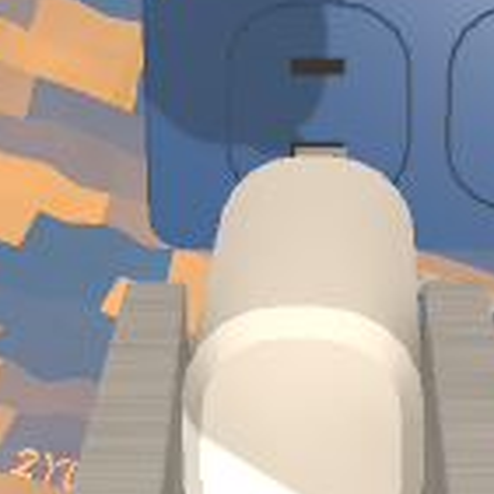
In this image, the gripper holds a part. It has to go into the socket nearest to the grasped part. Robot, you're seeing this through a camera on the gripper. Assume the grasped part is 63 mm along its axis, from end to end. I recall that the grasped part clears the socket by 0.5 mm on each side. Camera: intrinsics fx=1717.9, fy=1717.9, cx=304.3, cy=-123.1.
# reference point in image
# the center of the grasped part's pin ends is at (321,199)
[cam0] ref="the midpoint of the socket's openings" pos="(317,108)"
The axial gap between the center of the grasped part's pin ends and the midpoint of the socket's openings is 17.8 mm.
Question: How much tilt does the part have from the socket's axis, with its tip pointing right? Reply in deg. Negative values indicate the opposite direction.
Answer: 2
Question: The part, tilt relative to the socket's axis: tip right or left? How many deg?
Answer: 2° right
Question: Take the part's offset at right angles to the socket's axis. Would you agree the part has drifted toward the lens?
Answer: No
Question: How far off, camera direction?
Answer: 3.8 mm too far from the camera.
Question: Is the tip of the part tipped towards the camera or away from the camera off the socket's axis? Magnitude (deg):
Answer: 9° away
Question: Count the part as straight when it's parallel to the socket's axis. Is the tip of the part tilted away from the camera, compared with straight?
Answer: Yes
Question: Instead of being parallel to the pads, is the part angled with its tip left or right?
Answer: right
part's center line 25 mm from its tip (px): (314,281)
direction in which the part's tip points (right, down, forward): [0.04, -0.18, 0.98]
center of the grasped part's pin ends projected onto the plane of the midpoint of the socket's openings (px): (320,133)
